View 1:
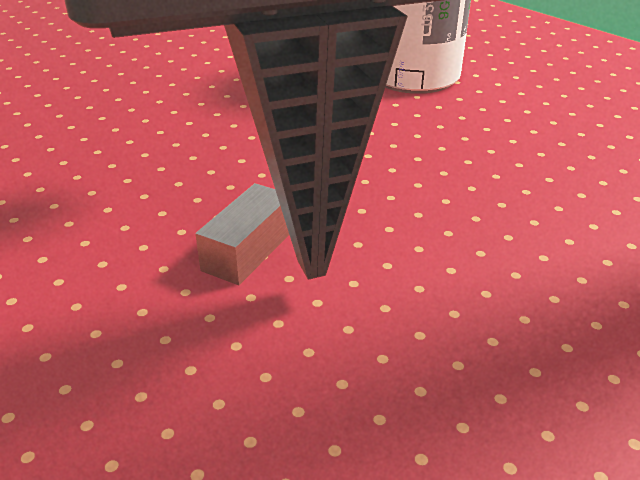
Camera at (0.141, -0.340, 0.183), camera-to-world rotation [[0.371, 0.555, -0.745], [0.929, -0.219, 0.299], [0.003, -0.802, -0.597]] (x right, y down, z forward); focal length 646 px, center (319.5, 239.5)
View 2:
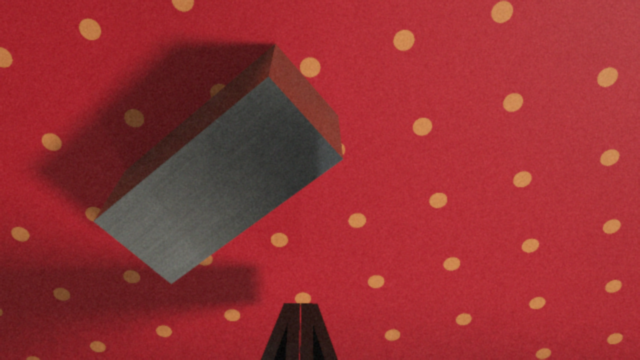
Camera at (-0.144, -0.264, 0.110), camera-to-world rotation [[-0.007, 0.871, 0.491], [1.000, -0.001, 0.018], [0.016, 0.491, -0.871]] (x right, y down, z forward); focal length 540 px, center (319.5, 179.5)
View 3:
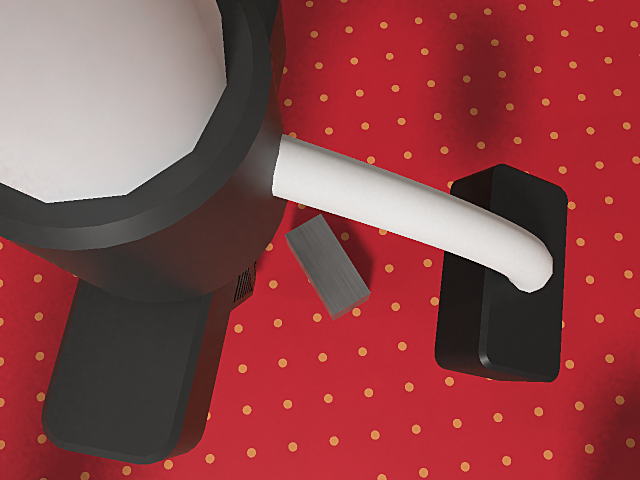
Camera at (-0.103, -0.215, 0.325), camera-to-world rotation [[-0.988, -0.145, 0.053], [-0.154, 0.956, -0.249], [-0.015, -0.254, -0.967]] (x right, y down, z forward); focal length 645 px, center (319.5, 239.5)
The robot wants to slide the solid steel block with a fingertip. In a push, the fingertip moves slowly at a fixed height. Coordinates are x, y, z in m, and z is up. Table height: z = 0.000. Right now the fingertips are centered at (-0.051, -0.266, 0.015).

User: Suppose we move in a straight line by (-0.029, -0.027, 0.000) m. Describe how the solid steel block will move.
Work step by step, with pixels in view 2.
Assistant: The push goes from (300, 323) to (171, 221).
In view 2, it goes mostly left.
The center of mass is at (222, 165). Projected to the push's height, it's at (219, 175).
The push's line passes below the center of mass.
Pushing left, below the center of mass, turns it clockwise.
Answer: It slides, and turns clockwise by about 35° (seen from above).
